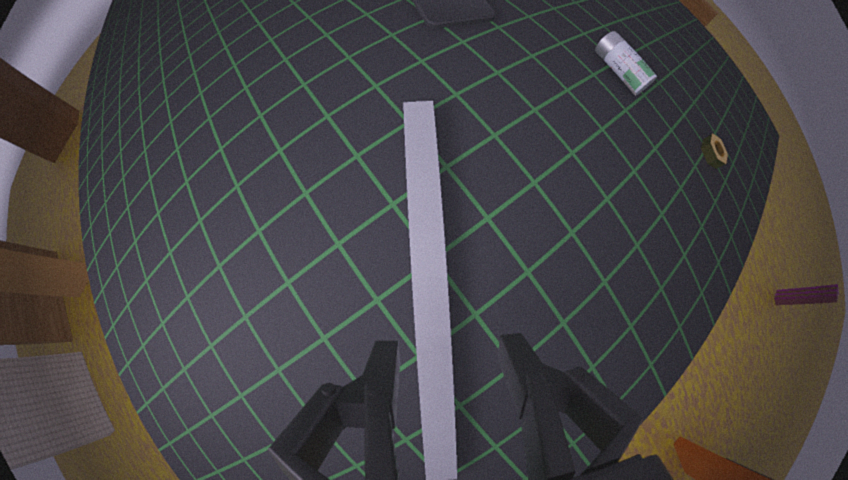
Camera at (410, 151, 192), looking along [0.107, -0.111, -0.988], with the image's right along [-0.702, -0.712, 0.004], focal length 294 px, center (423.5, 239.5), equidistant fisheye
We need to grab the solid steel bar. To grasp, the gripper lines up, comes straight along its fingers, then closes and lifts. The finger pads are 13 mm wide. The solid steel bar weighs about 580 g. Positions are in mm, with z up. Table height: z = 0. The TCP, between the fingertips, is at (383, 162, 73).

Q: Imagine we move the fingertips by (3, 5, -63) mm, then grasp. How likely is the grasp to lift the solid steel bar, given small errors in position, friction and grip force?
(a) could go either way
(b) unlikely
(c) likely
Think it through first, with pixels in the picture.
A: Open fingertips: (397, 332) and (463, 329)
Their height above the table: 10 mm
Way in: clear.
The fingers overlap it by 7 mm from their tips.
Width at the pads: 21 mm
Once gripped, the pads press on it head-on.
Weight: about 580 g
Center of mass: (430, 293)
The pads can hold that.
Answer: c

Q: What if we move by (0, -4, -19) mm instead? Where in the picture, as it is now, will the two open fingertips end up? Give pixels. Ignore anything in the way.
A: (408, 338) and (494, 333)

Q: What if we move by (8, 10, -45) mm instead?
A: (382, 336) and (455, 334)
